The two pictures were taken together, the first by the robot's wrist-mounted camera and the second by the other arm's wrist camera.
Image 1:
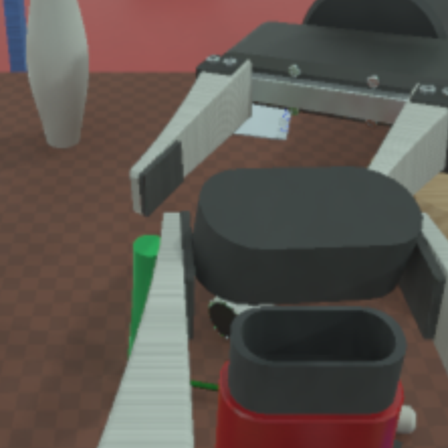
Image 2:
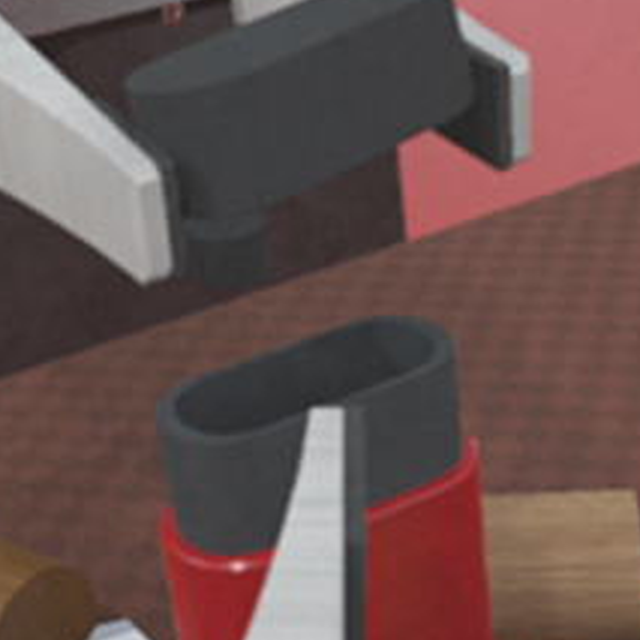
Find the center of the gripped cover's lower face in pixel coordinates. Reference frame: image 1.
[295, 260]
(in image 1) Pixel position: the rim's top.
[317, 334]
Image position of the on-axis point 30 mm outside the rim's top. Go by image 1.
[330, 247]
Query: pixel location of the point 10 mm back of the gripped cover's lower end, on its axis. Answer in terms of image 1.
[304, 231]
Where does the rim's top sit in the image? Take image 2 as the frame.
[307, 375]
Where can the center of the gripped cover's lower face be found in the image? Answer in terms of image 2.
[322, 147]
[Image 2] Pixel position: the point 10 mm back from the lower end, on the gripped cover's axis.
[305, 82]
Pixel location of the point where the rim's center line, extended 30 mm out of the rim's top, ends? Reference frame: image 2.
[283, 186]
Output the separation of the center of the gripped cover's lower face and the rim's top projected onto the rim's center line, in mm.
31.3
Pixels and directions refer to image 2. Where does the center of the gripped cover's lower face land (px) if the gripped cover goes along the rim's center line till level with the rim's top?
[345, 338]
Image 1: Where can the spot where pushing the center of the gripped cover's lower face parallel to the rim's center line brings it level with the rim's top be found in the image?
[283, 353]
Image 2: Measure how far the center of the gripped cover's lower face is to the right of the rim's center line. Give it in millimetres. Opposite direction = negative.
+6.3
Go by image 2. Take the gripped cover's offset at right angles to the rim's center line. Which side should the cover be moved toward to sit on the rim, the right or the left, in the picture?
left
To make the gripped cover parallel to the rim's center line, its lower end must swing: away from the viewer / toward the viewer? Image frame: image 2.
away
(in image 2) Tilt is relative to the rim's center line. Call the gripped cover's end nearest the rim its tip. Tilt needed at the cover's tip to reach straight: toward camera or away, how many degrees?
Away, 3°
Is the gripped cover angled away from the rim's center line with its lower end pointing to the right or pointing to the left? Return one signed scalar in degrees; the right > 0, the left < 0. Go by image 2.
+8
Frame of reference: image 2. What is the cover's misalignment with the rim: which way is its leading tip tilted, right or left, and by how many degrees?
Right, 8 degrees
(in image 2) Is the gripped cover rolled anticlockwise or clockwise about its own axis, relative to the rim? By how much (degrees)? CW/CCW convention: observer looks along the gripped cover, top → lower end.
9° anticlockwise
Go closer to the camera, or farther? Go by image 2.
Closer.
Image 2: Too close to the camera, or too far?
Too far.
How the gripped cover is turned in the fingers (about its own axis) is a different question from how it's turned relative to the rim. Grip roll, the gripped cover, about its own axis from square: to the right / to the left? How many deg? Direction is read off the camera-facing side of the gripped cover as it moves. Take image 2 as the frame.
8° right
